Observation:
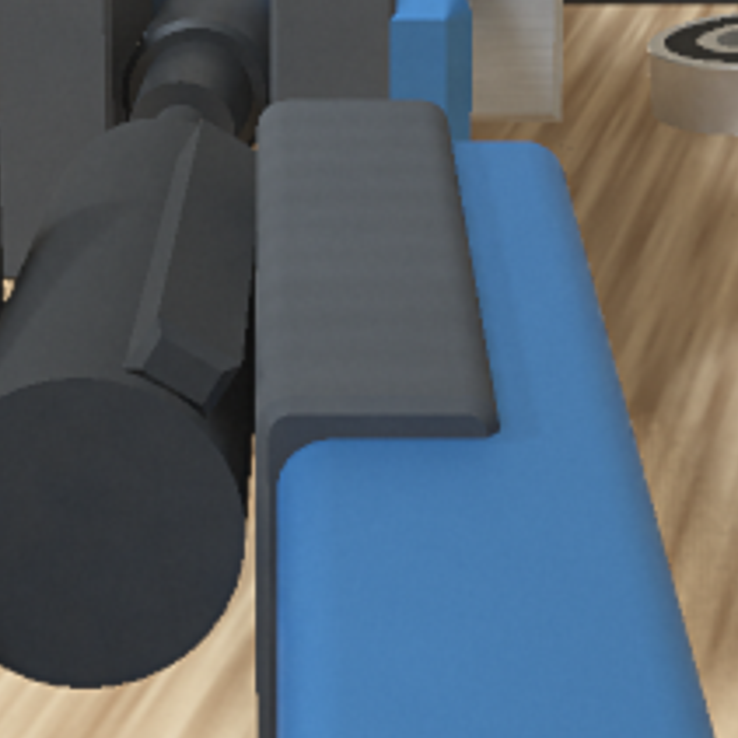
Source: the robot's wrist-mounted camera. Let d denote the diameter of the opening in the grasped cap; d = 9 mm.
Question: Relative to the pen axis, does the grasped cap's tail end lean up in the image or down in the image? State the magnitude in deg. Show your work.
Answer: Leading end at (161, 225)
30 mm back along its center line: (118, 390)
If it were straight, that would be at (97, 387)
The difference has a component of 2.7 px down in the image
At about 22.06 px/mm, that's 2.7 / 22.06 = 0.1 mm
Its tail end leans asin(0.1 / 30) = 0° that way
=> 0°
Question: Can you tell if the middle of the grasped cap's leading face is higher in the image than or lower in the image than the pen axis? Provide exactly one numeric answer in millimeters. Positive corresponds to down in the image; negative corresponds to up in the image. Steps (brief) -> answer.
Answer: Leading end at (161, 225), pen at (168, 163)
Gap along the axis ≈ 26.6 mm
Pushed straight on, it lands at (199, 128)
Its miss has a component of 35.6 px up in the image
Scale that way ≈ 15.15 px/mm
Offset = 35.6 / 15.15 = 2.3 mm
=> -2.3
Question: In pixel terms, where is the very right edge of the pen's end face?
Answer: (187, 163)
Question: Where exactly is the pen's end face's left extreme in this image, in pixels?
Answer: (150, 163)
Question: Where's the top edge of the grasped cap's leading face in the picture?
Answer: (160, 116)
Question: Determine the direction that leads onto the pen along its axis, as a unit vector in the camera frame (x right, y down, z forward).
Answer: [0.05, -0.18, 0.98]
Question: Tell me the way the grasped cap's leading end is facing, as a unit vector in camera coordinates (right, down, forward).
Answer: [0.02, -0.19, 0.98]
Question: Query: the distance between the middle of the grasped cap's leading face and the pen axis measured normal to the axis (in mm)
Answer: 3.1 mm
